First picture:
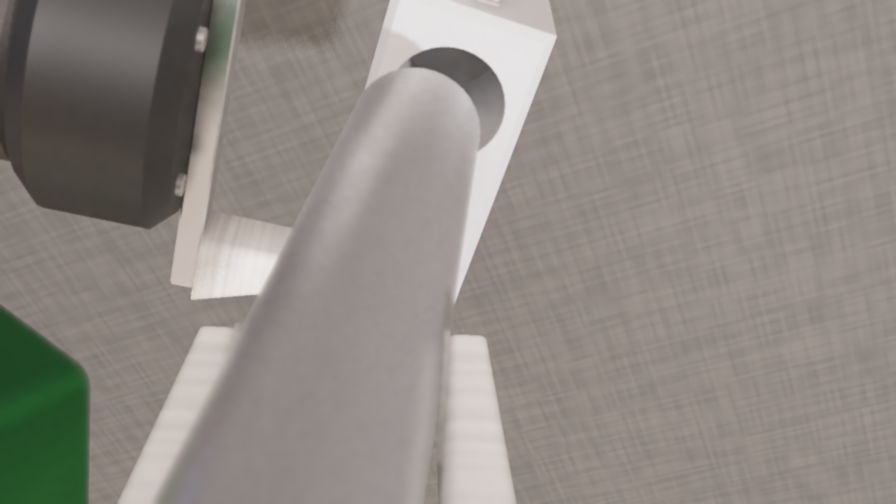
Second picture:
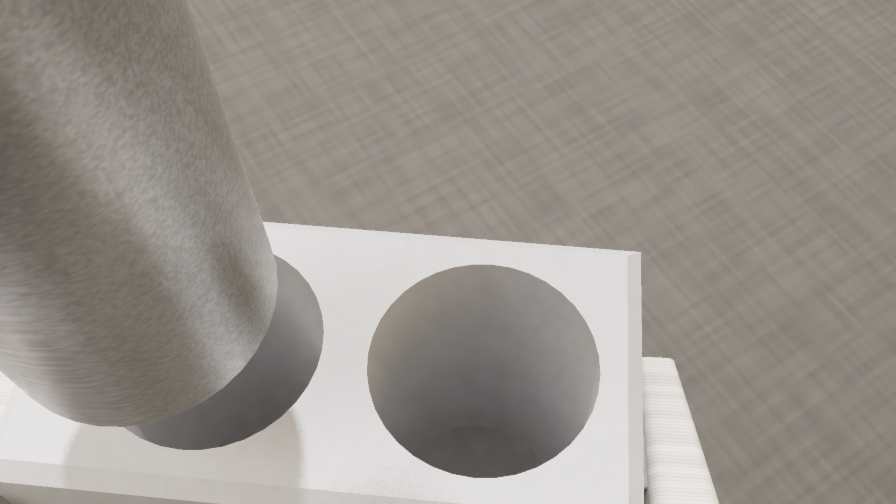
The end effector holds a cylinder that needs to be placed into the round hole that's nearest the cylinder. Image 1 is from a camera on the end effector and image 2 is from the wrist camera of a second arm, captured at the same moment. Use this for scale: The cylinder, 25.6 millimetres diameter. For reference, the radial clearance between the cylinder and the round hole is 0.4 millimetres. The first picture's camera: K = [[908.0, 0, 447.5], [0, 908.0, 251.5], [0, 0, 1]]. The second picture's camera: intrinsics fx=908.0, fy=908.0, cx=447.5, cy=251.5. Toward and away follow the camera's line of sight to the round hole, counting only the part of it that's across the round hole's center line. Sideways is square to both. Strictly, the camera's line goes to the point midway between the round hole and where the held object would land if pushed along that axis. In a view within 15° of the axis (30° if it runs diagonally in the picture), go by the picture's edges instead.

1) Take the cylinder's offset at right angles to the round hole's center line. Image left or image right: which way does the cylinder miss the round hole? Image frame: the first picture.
Image left
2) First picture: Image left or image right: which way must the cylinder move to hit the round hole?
Image right
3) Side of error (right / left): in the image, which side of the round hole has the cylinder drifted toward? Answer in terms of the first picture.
Left
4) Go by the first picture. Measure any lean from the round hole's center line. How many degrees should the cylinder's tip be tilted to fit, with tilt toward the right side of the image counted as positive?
-3°
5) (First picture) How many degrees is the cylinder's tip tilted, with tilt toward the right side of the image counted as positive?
3°
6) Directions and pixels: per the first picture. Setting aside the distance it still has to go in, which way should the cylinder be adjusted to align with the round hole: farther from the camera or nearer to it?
Farther
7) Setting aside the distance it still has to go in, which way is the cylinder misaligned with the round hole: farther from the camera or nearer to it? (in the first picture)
Nearer
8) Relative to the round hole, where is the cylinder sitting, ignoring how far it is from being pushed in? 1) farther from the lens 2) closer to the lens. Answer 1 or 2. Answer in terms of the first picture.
2
